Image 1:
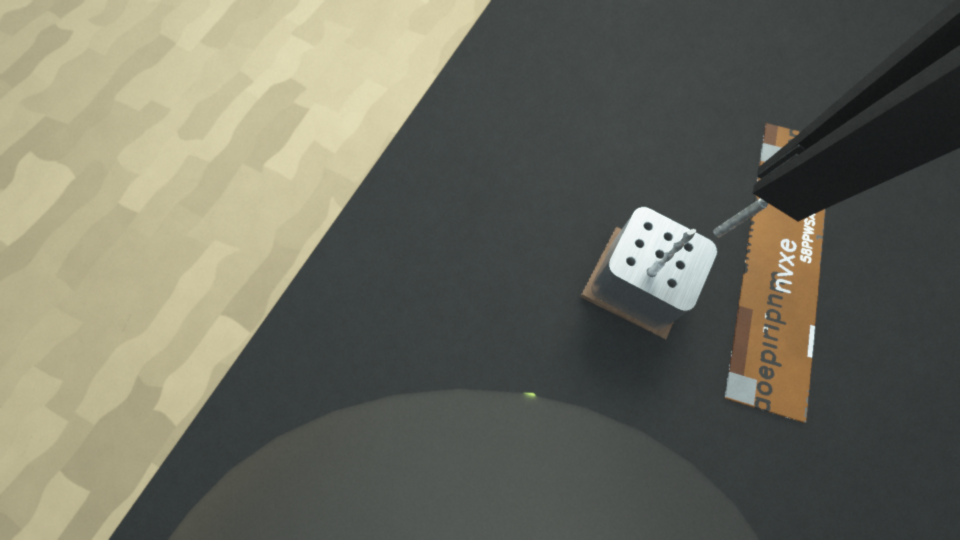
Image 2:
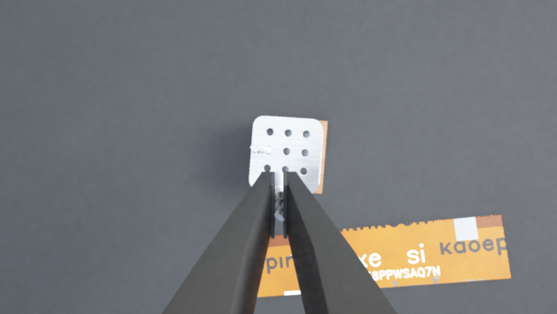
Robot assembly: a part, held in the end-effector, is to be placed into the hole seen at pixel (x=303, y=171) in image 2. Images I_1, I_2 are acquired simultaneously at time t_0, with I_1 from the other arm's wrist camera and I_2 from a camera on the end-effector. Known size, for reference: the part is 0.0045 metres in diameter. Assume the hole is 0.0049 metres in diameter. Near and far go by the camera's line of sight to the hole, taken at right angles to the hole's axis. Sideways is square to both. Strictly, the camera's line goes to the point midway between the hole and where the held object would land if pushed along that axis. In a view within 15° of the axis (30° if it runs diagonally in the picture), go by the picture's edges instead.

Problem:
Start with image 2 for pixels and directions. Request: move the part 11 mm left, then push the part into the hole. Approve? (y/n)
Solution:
No. That move goes the wrong way. Swing the part's rear end 7° left and 11° up in the image, pivoting on its leading end. Shift the part 11 mm right. Then guide it straight in.
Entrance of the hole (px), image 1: (688, 247)
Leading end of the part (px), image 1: (716, 233)
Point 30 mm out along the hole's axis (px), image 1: (714, 222)
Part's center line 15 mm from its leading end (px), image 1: (739, 218)
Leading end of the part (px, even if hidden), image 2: (279, 174)
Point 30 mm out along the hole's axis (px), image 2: (299, 173)
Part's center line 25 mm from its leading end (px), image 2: (279, 187)
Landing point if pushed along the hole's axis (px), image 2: (286, 171)
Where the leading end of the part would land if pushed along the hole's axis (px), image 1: (683, 264)
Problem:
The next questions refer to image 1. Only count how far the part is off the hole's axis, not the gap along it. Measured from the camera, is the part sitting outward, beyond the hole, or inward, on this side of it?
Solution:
Inward
